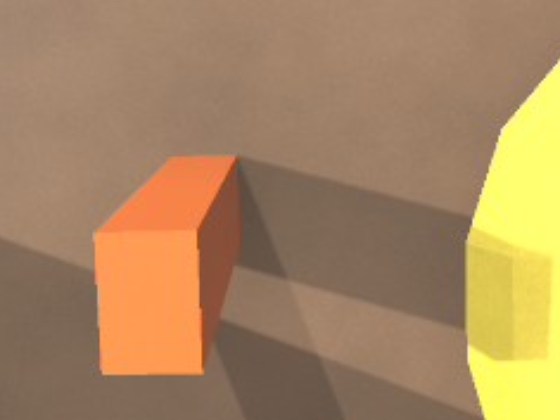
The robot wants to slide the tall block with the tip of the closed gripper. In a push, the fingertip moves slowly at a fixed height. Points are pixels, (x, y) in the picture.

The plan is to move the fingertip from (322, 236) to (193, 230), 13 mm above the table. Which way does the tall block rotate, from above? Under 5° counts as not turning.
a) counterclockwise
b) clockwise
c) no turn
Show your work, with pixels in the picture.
In the picture, it goes mostly left.
The center of mass is at (183, 241). Projected to the push's height, it's at (201, 210).
The push's line passes below the center of mass.
Pushing left, below the center of mass, turns it clockwise.
Answer: b
